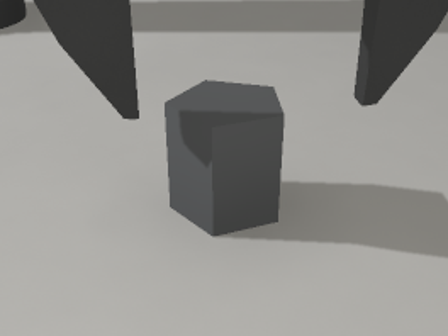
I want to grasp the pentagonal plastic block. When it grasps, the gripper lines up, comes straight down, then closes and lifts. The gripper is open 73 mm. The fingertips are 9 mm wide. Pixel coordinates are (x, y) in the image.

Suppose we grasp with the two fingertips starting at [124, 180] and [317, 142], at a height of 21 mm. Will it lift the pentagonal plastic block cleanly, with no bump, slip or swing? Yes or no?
Yes
